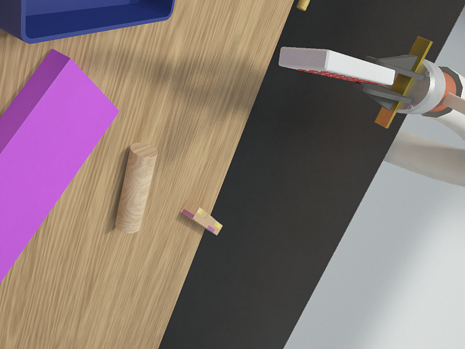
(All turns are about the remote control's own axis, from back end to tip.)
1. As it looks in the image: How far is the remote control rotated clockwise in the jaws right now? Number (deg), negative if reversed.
-17
